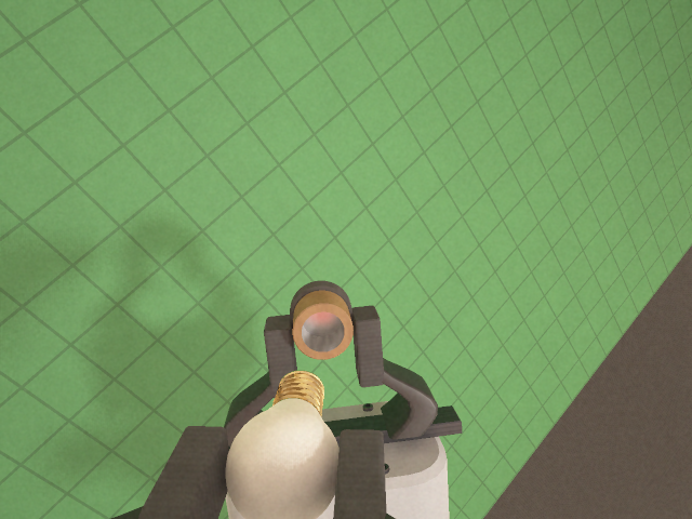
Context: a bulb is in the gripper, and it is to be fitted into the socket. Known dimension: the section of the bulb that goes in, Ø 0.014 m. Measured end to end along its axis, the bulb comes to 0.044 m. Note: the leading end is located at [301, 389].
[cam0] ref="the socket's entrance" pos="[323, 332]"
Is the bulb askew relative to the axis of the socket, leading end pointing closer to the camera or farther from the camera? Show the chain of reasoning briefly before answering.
Leading end at [301, 389]
30 mm back along its center line: [284, 465]
If it were straight, that would be at [301, 454]
The difference has a component of 10.3 px farther from the camera
At about 3.72 px/mm, that's 10.3 / 3.72 = 2.8 mm
Its tail end leans asin(2.8 / 30) = 5° that way, so its leading end points closer to the camera
=> closer
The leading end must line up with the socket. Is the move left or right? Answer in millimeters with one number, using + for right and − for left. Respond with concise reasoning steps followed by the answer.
Leading end at [301, 389], socket at [323, 332]
Gap along the axis ≈ 30.3 mm
Pushed straight in, it lands at [301, 345]
Its miss has a component of 21.8 px left
Scale that way ≈ 2.82 px/mm
Offset = 21.8 / 2.82 = 7.7 mm
=> 7.7
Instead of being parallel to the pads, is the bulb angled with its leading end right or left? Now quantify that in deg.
0°
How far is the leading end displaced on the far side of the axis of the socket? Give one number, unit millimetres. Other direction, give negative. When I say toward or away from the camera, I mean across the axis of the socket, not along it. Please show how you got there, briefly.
Leading end at [301, 389], socket at [323, 332]
Gap along the axis ≈ 30.3 mm
Pushed straight in, it lands at [301, 345]
Its miss has a component of 12.2 px farther from the camera
Scale that way ≈ 2.61 px/mm
Offset = 12.2 / 2.61 = 4.7 mm
=> 4.7
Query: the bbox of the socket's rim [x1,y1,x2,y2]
[301, 312, 344, 352]
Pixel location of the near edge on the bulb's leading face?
[300, 369]
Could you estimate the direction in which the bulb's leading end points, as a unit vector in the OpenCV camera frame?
[0.04, -0.33, 0.94]
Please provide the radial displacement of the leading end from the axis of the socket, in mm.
9.0 mm
